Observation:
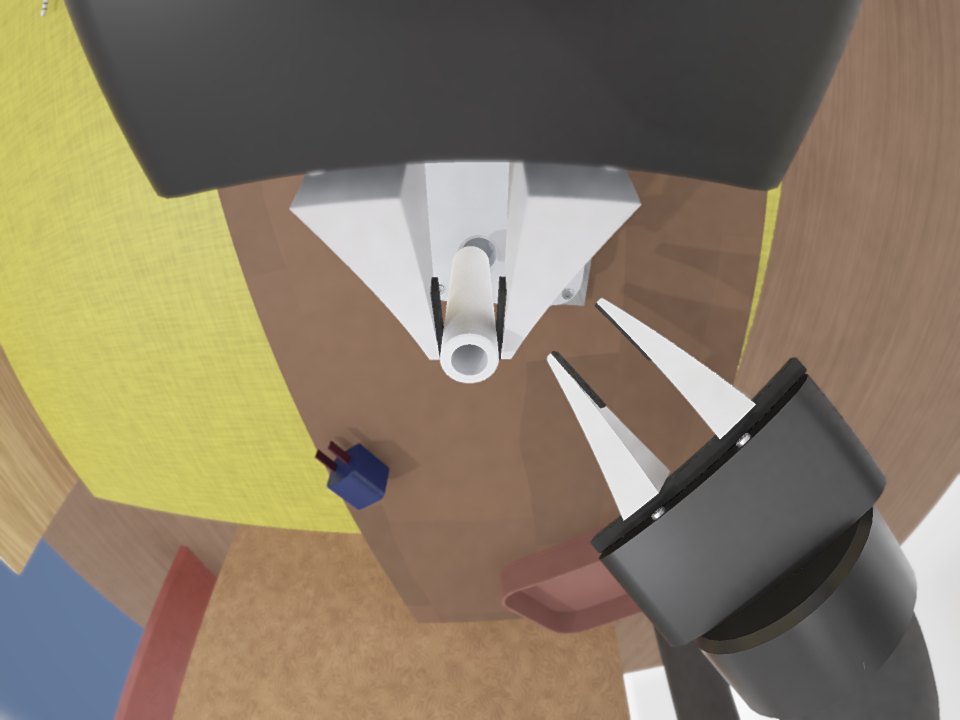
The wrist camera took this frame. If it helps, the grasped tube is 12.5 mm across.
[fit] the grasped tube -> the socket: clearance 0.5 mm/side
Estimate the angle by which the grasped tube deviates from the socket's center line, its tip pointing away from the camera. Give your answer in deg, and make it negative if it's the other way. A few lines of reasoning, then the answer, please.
Tip at x=470, y=263
50 mm back along its center line: x=469, y=335
If it were straight, that would be at x=469, y=335
The difference has a component of 0.0 px farther from the camera
At about 3.74 px/mm, that's 0.0 / 3.74 = 0.0 mm
Its back end leans asin(0.0 / 50) = 0° that way
Final answer: 0
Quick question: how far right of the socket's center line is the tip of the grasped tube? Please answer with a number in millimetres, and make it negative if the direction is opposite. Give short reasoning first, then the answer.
Tip at x=470, y=263, socket at x=478, y=255
Gap along the axis ≈ 14.1 mm
Pushed straight in, it lands at x=470, y=251
Its miss has a component of 7.8 px left
Scale that way ≈ 2.69 px/mm
Offset = 7.8 / 2.69 = 2.9 mm
Final answer: -2.9
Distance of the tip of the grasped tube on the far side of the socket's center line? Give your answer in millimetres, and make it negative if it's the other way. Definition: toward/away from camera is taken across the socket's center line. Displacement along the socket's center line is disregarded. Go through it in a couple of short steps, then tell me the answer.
Tip at x=470, y=263, socket at x=478, y=255
Gap along the axis ≈ 14.1 mm
Pushed straight in, it lands at x=470, y=251
Its miss has a component of 4.8 px closer to the camera
Scale that way ≈ 2.53 px/mm
Offset = 4.8 / 2.53 = 1.9 mm
Final answer: -1.9
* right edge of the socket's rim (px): x=496, y=255
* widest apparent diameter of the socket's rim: 36 px
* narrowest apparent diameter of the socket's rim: 33 px
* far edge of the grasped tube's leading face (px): x=471, y=280
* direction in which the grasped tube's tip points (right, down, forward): [-0.01, -0.55, 0.83]
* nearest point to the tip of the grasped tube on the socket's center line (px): x=479, y=268
